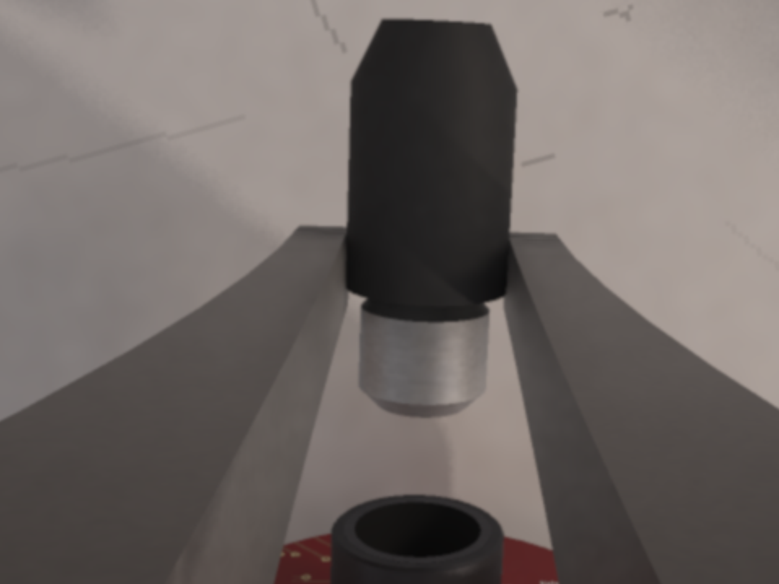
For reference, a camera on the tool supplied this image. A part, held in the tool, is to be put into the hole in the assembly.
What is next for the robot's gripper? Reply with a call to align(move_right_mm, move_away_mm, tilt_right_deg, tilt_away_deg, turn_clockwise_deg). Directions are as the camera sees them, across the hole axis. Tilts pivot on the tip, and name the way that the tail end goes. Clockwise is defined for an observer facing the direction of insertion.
align(0.0, 0.0, -1, -2, 0)
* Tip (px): (421, 403)
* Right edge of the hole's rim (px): (481, 530)
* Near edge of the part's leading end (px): (421, 417)
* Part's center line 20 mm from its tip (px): (428, 237)
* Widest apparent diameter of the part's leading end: 88 px
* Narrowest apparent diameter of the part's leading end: 27 px
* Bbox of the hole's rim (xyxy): [354, 502, 480, 557]
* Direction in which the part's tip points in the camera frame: [-0.05, 0.98, 0.19]
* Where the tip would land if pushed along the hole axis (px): (417, 528)
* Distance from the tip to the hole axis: 0 mm
